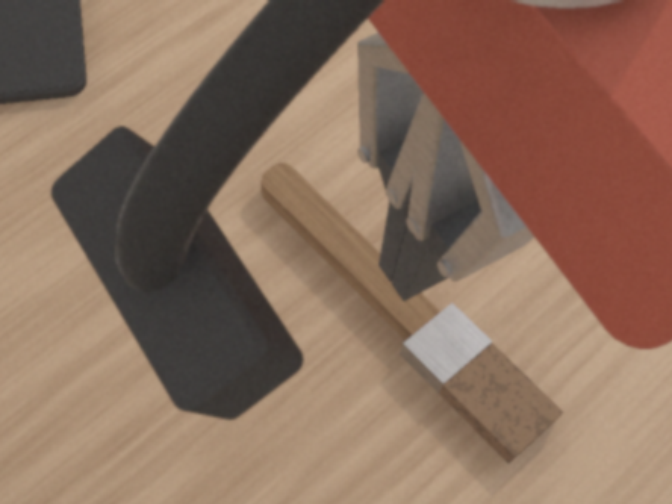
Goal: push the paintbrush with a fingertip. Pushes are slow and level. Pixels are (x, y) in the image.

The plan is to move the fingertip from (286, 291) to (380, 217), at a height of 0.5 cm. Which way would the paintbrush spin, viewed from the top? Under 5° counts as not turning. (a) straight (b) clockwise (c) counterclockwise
b
